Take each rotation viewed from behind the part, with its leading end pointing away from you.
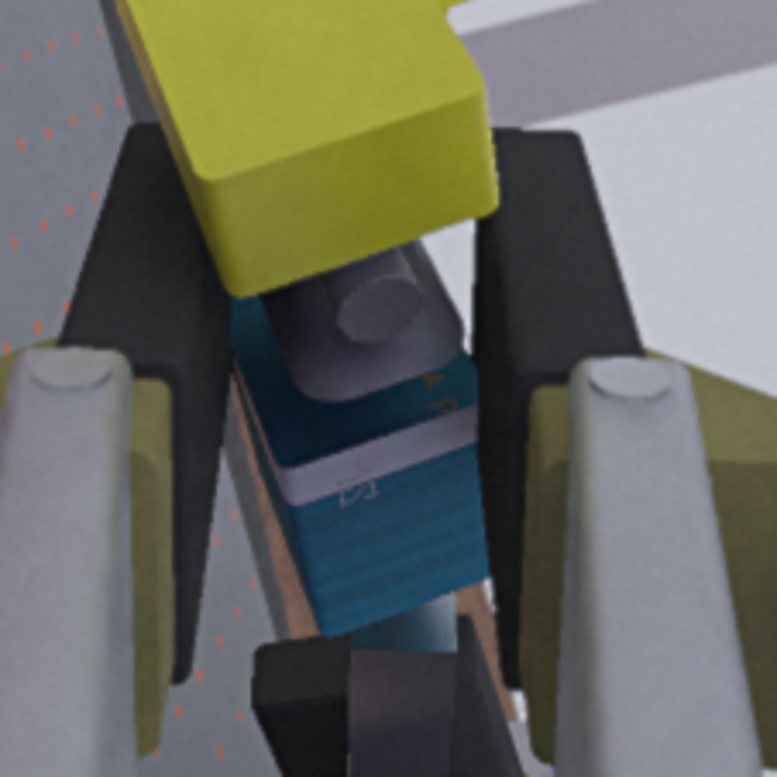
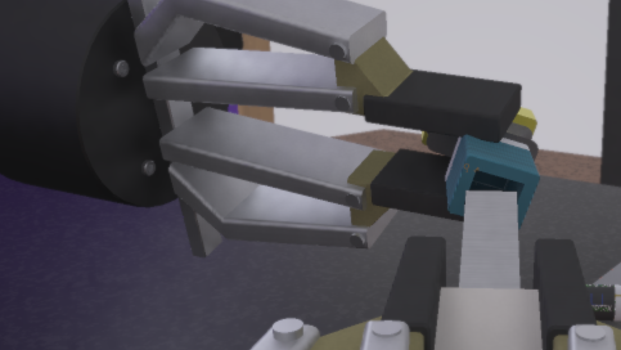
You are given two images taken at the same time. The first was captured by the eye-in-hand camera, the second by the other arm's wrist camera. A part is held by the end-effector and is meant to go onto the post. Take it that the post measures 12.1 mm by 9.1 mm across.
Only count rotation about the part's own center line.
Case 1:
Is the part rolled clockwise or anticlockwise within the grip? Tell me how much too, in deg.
Anticlockwise, 19°

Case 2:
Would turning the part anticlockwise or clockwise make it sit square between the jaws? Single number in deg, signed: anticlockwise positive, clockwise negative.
-19

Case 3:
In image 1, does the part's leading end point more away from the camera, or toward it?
Away
